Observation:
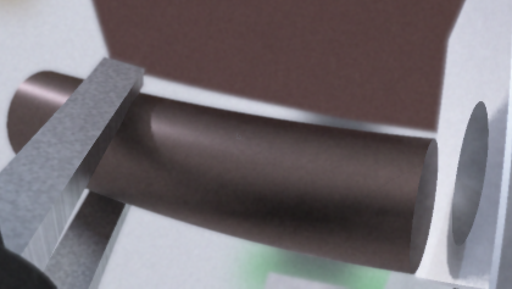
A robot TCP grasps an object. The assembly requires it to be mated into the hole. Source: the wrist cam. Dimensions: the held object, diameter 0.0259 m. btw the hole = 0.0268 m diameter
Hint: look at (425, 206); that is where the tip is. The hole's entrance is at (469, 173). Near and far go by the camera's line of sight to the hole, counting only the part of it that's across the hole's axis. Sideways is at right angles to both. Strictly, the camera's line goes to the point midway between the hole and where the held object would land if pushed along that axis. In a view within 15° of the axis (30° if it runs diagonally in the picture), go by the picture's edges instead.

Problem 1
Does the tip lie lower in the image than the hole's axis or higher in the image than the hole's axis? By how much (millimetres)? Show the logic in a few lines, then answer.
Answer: Tip at (425, 206), hole at (469, 173)
Gap along the axis ≈ 6.3 mm
Pushed straight in, it lands at (459, 210)
Its miss has a component of 37.9 px down in the image
Scale that way ≈ 5.4 px/mm
Offset = 37.9 / 5.4 = 7.0 mm
Final answer: lower, 7.0 mm
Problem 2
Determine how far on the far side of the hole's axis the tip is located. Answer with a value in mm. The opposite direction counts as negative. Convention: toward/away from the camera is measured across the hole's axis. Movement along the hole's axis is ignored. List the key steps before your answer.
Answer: Tip at (425, 206), hole at (469, 173)
Gap along the axis ≈ 6.3 mm
Pushed straight in, it lands at (459, 210)
Its miss has a component of 3.9 px away from the camera
Scale that way ≈ 1.03 px/mm
Offset = 3.9 / 1.03 = 3.8 mm
Final answer: 3.8
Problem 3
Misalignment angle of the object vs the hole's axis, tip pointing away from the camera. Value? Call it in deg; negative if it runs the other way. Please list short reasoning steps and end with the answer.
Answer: If it were straight, the object would be seen about 83° from end-on
It's seen about 98° from end-on
Its tail end leans 98 - 83 = 15° away from the camera, so its tip points toward the camera
Final answer: -15
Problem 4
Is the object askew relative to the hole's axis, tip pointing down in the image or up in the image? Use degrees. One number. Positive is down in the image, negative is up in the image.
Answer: -1
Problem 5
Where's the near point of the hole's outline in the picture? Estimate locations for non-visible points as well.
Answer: (485, 172)
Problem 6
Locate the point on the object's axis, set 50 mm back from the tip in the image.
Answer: (189, 162)
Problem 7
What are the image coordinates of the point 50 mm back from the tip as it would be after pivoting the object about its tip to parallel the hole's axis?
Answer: (163, 152)
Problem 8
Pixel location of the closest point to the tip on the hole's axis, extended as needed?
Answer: (434, 169)
